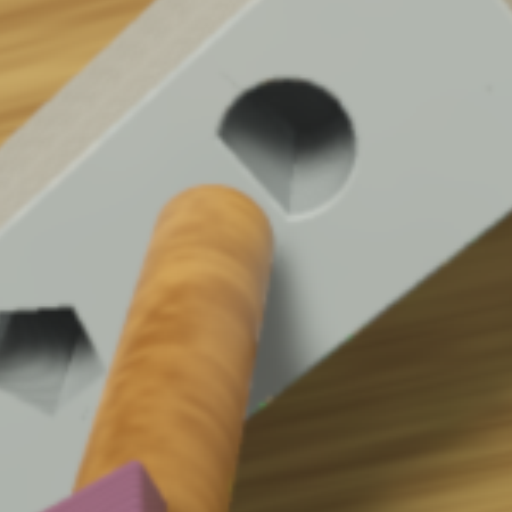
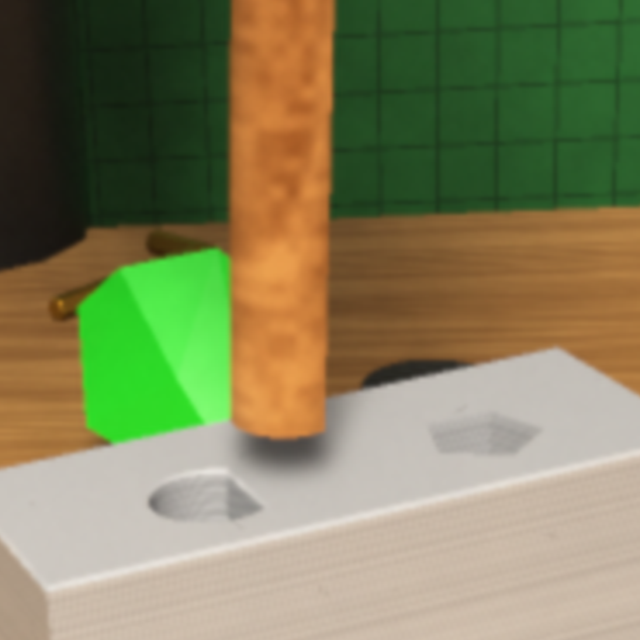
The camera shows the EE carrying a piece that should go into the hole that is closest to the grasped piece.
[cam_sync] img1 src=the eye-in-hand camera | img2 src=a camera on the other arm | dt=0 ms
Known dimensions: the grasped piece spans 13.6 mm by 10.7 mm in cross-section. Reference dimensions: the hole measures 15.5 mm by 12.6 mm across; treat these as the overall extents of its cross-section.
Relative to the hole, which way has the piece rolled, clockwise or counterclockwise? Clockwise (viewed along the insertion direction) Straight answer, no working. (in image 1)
Clockwise

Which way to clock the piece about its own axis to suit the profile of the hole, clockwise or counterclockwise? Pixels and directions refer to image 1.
Counterclockwise

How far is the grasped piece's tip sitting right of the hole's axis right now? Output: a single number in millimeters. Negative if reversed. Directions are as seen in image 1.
-6.4

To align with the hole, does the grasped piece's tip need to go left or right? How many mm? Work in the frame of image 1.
6.4 mm right

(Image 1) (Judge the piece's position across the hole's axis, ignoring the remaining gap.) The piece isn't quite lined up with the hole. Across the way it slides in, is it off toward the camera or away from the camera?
away

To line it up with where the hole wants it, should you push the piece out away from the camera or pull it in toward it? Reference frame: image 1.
Pull in

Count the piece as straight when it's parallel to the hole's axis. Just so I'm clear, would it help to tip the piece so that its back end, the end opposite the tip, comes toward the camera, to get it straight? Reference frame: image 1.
Yes
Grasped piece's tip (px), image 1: (212, 243)
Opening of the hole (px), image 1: (286, 150)
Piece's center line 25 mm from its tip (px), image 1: (187, 345)
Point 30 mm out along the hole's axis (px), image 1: (274, 250)
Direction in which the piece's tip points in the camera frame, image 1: [0.13, -0.58, 0.80]
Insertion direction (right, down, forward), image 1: [0.10, -0.55, 0.83]
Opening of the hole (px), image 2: (209, 495)
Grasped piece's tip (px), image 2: (283, 417)
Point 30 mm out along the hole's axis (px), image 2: (198, 269)
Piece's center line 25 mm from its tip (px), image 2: (286, 225)
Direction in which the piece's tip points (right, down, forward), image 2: [0.05, 0.90, 0.44]
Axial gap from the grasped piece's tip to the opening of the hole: 8.0 mm
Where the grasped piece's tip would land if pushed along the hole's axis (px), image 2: (285, 475)
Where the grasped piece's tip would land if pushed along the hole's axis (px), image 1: (217, 217)

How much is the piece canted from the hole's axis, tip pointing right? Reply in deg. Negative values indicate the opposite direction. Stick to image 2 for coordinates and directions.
-2

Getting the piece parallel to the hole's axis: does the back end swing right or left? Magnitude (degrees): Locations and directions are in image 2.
2° left
